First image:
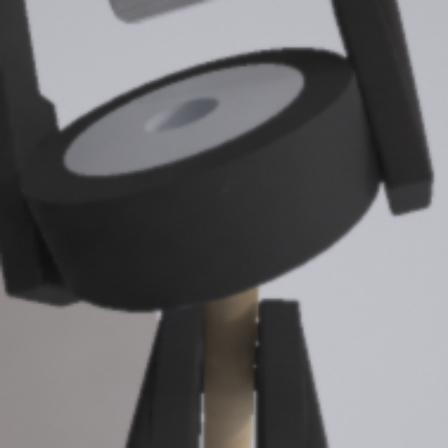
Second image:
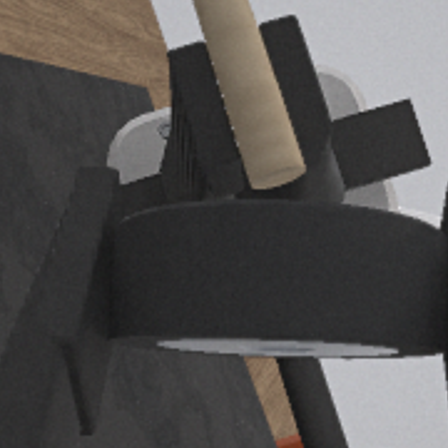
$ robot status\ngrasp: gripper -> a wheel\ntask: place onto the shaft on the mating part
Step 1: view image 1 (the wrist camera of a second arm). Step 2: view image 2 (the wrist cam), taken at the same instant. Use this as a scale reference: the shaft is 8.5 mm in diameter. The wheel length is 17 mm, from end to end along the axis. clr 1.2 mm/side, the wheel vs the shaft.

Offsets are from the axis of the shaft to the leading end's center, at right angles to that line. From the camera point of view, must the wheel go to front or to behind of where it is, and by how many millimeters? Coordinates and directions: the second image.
To front, 1.9 mm
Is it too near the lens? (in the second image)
No
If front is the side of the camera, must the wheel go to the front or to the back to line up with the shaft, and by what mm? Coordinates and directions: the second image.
To the front, 1.9 mm.
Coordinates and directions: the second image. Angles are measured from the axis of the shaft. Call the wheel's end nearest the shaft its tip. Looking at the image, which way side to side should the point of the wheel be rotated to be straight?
Left
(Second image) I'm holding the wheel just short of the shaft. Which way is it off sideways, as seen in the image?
Left.
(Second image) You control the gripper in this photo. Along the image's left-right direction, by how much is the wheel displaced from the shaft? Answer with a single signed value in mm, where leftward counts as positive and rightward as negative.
+2.2 mm
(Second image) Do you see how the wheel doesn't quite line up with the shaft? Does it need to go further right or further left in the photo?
It needs to go further right.
